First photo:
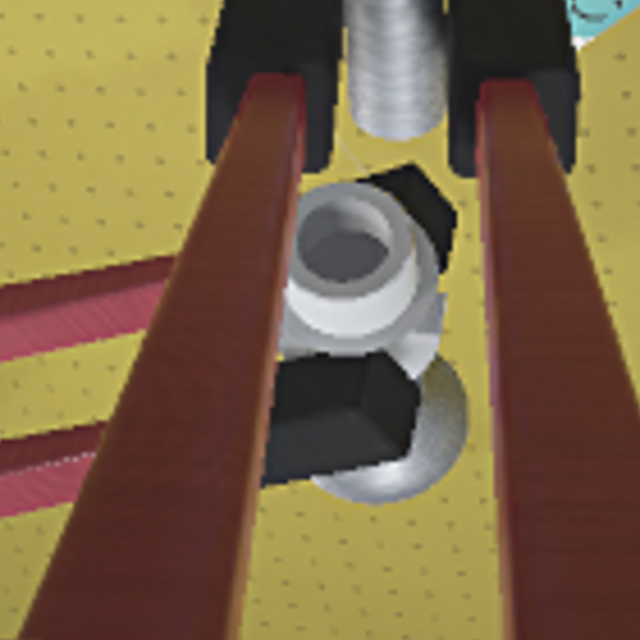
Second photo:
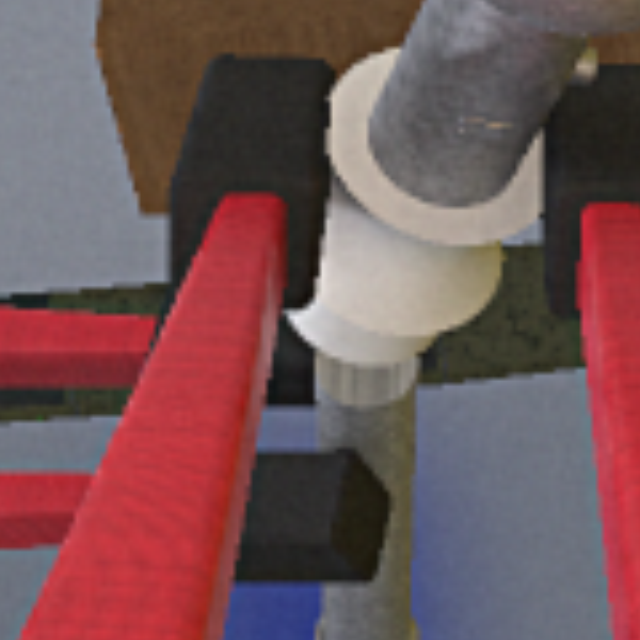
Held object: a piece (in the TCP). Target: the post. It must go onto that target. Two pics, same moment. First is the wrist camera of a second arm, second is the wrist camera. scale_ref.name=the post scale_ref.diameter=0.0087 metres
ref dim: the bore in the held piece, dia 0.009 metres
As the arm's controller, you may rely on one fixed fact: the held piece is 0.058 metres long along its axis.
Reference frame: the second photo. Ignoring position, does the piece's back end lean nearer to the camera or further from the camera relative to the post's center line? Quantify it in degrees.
Nearer, 2 deg
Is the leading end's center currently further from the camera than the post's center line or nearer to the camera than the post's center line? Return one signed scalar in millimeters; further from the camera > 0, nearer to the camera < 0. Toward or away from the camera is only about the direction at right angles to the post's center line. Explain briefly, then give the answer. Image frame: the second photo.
The second photo: leading end at (361, 294), post at (366, 364)
The first photo: leading end at (343, 240), post at (398, 104)
Let g be the gap along the axis, d the offset away from the second photo's camera, and s the offset to the right in the second photo
s ≈ -0.4 mm
In the second photo it looks 5.5 mm out along the axis: 0.53 g + 0.85 d = 5.5
In the first photo it looks -5.7 mm across the axis (right is positive): 0.97 d + 0.24 s = -5.7
Solving: g = 19.6 mm, d = -5.8 mm
So: -5.8
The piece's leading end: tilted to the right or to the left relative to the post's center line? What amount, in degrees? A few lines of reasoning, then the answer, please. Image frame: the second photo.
Leading end at (361, 294)
30 mm back along its center line: (481, 69)
If it were straight, that would be at (359, 49)
The difference has a component of 121.4 px to the right
At about 14.87 px/mm, that's 121.4 / 14.87 = 8.2 mm
Its back end leans asin(8.2 / 30) = 16° that way, so its leading end points to the left
So: Left, 16 deg
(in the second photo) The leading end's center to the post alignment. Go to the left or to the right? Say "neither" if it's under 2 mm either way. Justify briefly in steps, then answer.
Leading end at (361, 294), post at (366, 364)
Gap along the axis ≈ 19.4 mm
Pushed straight on, it lands at (362, 422)
Its miss has a component of 4.3 px to the left
Scale that way ≈ 12.04 px/mm
Offset = 4.3 / 12.04 = 0.4 mm
So: neither
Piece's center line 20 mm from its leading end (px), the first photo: (358, 320)
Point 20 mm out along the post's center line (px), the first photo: (405, 249)
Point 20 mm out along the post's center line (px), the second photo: (365, 230)
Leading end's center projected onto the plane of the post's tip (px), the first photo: (333, 98)
